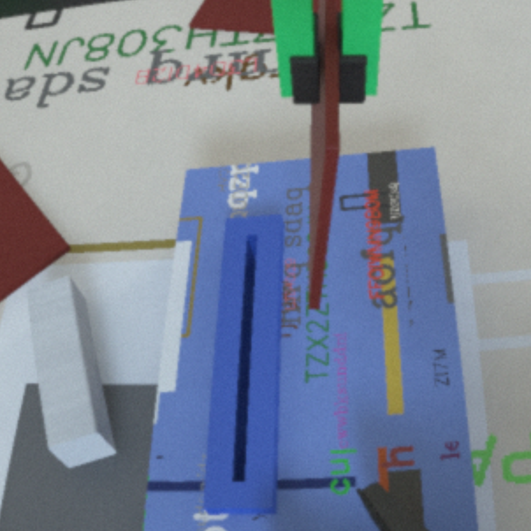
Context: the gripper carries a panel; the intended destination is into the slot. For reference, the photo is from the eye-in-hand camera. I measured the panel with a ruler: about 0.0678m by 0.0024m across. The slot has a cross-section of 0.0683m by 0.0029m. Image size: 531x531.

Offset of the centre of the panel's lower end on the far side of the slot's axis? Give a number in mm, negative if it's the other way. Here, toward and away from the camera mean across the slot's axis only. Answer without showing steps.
23.4

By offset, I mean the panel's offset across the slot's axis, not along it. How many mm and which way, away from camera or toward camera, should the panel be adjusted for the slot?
23.4 mm toward the camera.

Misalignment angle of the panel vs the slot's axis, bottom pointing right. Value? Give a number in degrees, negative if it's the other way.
-12

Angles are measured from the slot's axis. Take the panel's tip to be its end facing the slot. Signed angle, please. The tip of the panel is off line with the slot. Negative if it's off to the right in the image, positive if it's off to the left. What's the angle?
12°

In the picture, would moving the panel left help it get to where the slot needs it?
Yes

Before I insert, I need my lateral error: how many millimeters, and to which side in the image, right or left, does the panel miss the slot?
27.1 mm, right
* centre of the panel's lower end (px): [314, 189]
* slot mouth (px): [245, 347]
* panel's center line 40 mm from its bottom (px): [327, 59]
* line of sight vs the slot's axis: 32°
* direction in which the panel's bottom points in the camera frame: [-0.08, 0.68, 0.73]
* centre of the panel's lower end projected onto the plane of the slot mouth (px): [326, 242]
